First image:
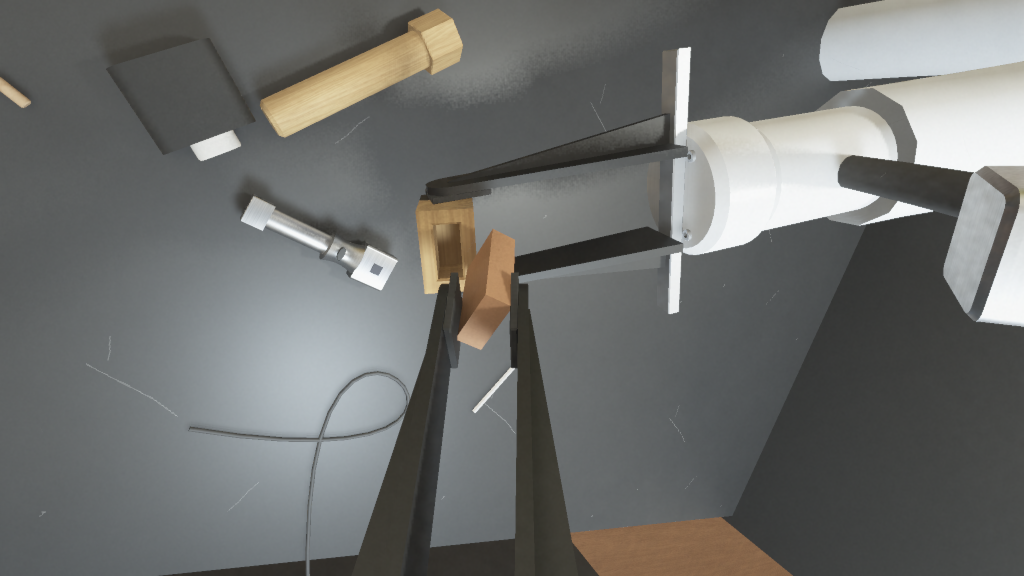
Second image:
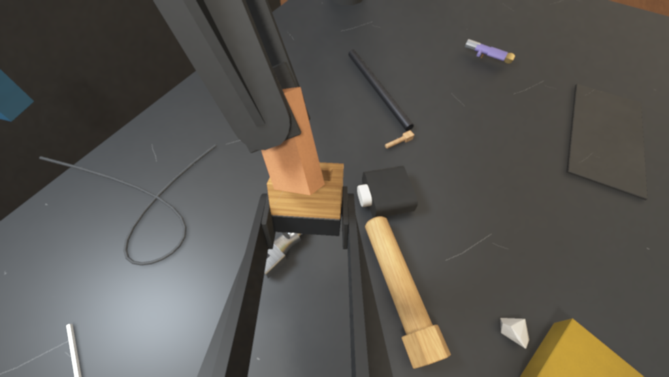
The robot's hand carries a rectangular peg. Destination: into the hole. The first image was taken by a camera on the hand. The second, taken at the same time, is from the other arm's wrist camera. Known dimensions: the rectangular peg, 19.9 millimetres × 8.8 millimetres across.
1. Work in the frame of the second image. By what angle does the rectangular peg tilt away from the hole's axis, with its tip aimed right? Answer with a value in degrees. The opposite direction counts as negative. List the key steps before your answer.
Tip at [298, 186]
10 mm back along its center line: [292, 163]
If it were straight, that would be at [297, 165]
The difference has a component of 5.4 px left
At about 2.65 px/mm, that's 5.4 / 2.65 = 2.0 mm
Its rear end leans asin(2.0 / 10) = 12° that way, so its tip points right
Final answer: +12
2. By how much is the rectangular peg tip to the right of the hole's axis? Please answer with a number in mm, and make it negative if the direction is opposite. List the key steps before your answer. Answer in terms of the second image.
Tip at [298, 186], hole at [307, 173]
Gap along the axis ≈ 2.8 mm
Pushed straight in, it lands at [299, 192]
Its miss has a component of 9.1 px left
Scale that way ≈ 2.38 px/mm
Offset = 9.1 / 2.38 = 3.8 mm
Final answer: -3.8
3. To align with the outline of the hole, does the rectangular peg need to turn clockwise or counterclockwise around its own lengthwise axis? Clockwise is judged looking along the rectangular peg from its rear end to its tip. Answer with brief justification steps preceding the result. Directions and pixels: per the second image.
Across its tip, its midline runs from [291, 192] to [305, 181]
Matched to the hole, that would run from [296, 192] to [300, 182]
So it's rolled about 31° clockwise
Final answer: Counterclockwise
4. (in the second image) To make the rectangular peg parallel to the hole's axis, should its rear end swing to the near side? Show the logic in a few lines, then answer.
If it were straight, the rectangular peg would be seen about 56° from end-on
It's seen about 66° from end-on
Its rear end leans 66 - 56 = 10° to the far side, so its tip points to the near side
Final answer: Yes
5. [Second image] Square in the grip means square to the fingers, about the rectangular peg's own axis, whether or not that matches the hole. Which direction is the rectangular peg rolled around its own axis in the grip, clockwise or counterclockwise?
Clockwise
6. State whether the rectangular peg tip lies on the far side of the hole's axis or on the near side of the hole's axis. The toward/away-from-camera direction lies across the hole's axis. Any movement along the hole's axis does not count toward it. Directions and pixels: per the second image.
Near side
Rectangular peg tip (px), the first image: [490, 255]
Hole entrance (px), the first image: [448, 252]
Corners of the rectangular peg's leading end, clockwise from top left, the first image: [492, 228], [514, 239], [488, 279], [467, 269]
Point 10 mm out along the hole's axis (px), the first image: [447, 262]
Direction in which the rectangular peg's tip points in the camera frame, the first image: [0.02, -0.60, 0.80]
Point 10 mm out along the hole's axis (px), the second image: [306, 153]
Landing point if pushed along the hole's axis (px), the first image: [489, 252]
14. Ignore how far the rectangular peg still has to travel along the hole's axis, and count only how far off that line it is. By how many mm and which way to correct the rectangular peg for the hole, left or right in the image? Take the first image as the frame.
14.9 mm left
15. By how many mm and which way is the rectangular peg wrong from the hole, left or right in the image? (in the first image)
14.9 mm right
